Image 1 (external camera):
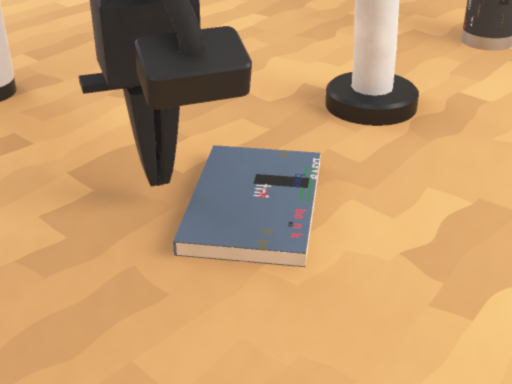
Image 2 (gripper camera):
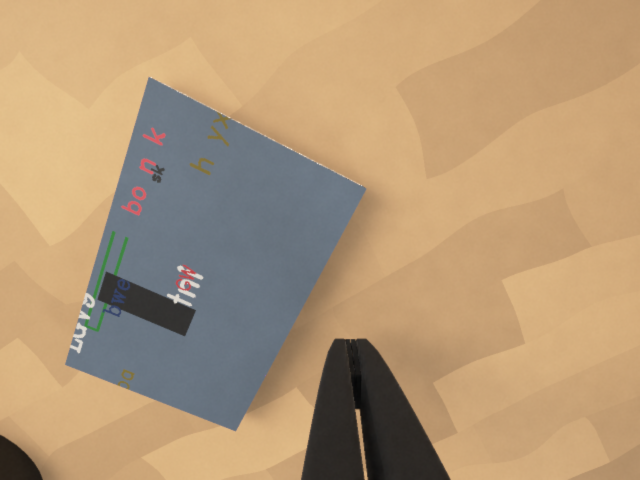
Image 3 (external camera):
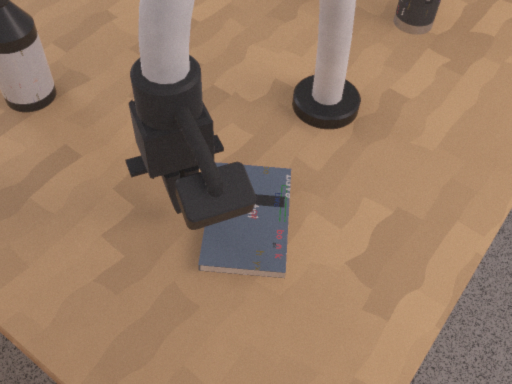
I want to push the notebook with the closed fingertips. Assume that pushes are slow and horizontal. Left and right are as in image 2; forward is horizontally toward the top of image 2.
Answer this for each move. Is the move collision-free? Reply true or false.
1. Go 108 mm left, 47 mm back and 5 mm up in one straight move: true
